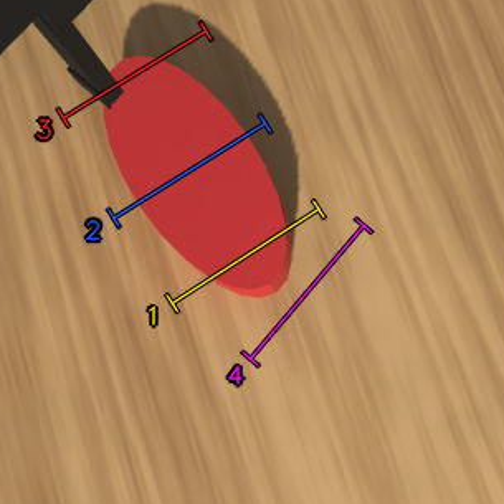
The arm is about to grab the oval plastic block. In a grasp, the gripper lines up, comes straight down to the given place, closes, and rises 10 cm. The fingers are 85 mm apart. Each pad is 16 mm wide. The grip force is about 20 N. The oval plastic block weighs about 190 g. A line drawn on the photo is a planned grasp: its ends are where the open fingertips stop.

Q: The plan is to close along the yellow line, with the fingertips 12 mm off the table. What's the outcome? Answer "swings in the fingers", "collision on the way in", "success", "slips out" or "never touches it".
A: success
